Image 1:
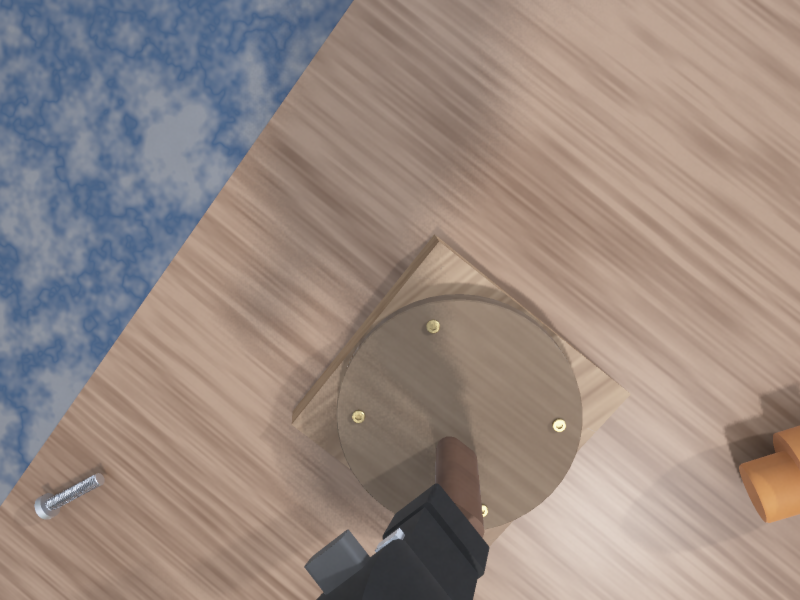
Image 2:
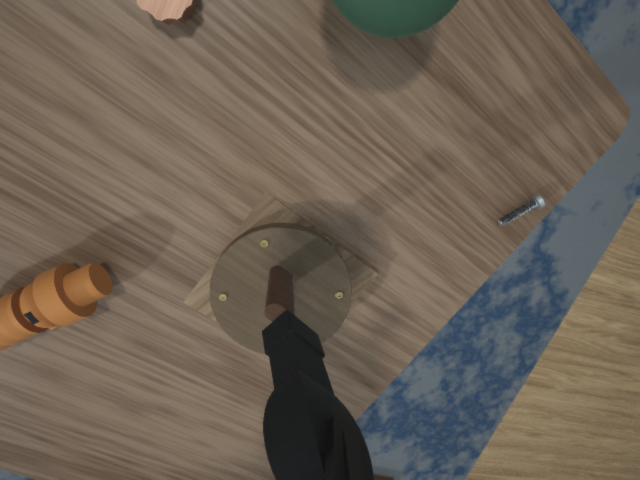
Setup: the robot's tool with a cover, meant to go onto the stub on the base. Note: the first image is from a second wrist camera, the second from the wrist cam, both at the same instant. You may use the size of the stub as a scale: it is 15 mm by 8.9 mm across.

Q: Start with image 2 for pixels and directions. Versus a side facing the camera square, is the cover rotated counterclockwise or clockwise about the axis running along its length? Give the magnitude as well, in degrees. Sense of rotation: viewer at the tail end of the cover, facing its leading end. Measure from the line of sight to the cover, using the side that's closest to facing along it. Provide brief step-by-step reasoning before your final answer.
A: Across its leading end, its midline runs from (277, 344) to (303, 322)
Square to the camera, that would run from (273, 338) to (307, 328)
So it's rolled about 31° counterclockwise
=> counterclockwise, 31°

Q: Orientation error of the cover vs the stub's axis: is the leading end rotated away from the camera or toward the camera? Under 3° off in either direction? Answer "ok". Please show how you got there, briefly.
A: Leading end at (290, 333)
50 mm back along its center line: (314, 429)
If it were straight, that would be at (291, 418)
The difference has a component of 14.4 px away from the camera
At about 2.51 px/mm, that's 14.4 / 2.51 = 5.7 mm
Its tail end leans asin(5.7 / 50) = 7° that way, so its leading end points toward the camera
=> toward

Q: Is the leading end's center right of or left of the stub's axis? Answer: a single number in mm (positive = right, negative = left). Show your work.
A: Leading end at (290, 333), stub at (279, 315)
Gap along the axis ≈ 9.9 mm
Pushed straight on, it lands at (290, 321)
Its miss has a component of 10.7 px right
Scale that way ≈ 2.2 px/mm
Offset = 10.7 / 2.2 = 4.9 mm
=> 4.9

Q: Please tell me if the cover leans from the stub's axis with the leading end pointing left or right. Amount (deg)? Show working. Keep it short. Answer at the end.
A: Leading end at (290, 333)
50 mm back along its center line: (314, 429)
If it were straight, that would be at (291, 418)
The difference has a component of 23.8 px right
At about 3.12 px/mm, that's 23.8 / 3.12 = 7.6 mm
Its tail end leans asin(7.6 / 50) = 9° that way, so its leading end points left
=> left, 9°

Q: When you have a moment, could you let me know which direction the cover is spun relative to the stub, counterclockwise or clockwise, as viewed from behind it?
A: Clockwise

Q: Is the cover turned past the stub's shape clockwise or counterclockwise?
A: clockwise

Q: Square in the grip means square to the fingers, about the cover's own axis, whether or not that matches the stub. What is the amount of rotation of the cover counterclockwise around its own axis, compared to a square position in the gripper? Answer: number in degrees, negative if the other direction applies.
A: -11

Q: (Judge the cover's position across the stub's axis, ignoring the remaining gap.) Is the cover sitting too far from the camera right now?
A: Yes

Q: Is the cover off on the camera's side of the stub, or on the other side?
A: the other side

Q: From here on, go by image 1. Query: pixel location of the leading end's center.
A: (441, 531)

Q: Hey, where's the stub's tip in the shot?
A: (459, 524)

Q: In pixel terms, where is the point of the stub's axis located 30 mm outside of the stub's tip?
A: (461, 591)

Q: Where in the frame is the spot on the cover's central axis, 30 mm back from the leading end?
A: (419, 587)

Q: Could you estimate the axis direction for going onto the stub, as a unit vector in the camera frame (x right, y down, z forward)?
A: [0.07, -0.20, 0.98]

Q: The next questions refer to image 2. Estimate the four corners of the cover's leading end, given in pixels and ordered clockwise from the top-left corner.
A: (260, 331), (286, 308), (319, 335), (293, 356)

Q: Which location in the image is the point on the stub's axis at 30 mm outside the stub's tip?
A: (278, 354)

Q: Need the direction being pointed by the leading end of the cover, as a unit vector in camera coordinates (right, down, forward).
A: [-0.23, -0.42, 0.88]

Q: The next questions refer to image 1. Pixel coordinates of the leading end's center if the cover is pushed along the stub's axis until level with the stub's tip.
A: (441, 512)
